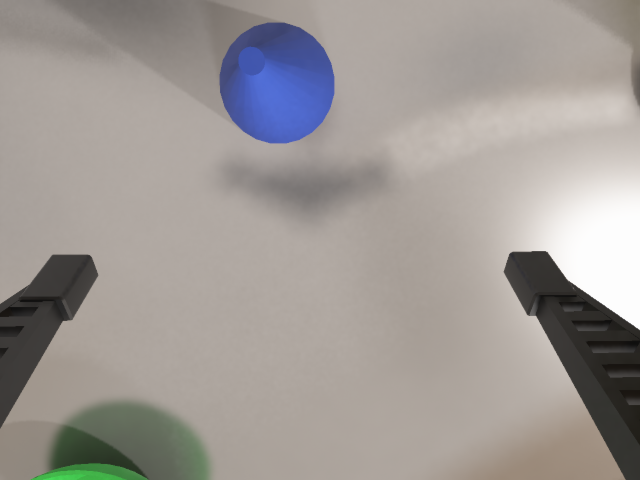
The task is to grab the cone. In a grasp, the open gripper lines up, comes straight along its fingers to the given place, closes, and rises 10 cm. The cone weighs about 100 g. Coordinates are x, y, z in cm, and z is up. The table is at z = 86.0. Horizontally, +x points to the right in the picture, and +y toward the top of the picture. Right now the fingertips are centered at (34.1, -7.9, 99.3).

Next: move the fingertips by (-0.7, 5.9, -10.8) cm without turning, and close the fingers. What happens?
It's held firmly, and lifts cleanly.

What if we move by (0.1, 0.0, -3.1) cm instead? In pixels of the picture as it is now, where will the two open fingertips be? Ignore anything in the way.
(140, 235) and (468, 233)

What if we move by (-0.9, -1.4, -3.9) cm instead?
(127, 267) and (431, 264)

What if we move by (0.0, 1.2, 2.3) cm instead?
(37, 243) and (556, 240)

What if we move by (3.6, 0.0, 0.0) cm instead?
(232, 264) and (636, 261)

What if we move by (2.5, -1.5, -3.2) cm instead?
(218, 274) and (533, 272)

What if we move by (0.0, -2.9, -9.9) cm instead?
(195, 255) and (415, 254)
